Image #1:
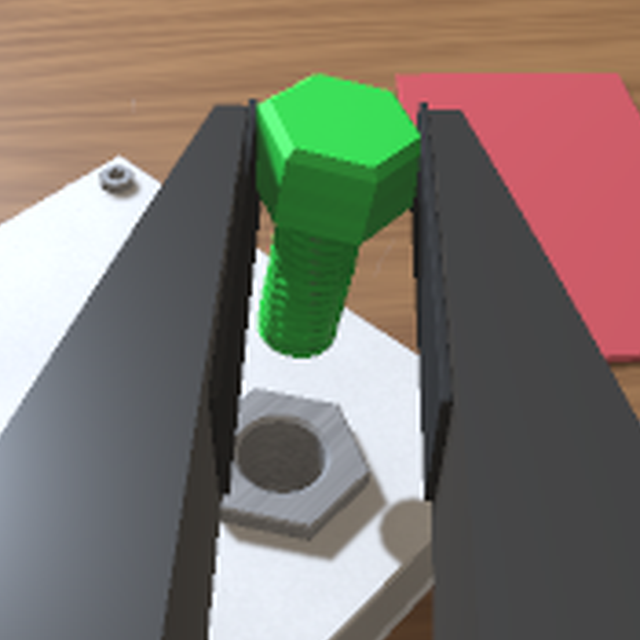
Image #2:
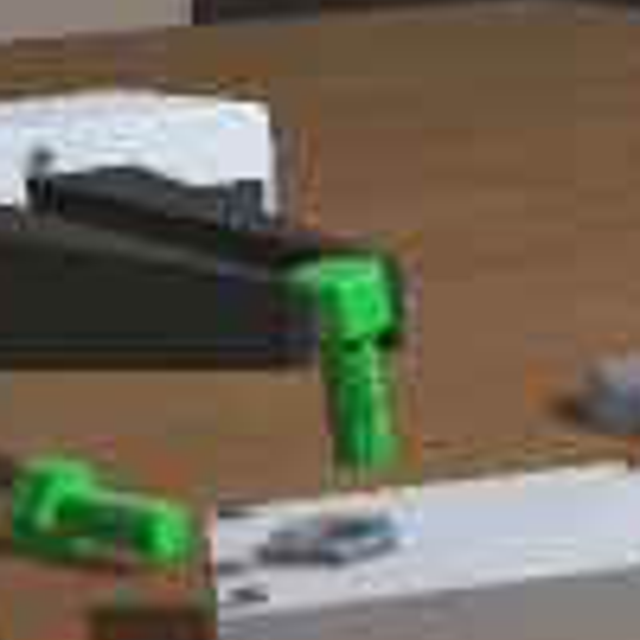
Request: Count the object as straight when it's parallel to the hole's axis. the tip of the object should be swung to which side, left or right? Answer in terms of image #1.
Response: right
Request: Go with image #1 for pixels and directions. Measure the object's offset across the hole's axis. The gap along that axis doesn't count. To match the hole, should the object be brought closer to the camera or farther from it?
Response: Closer
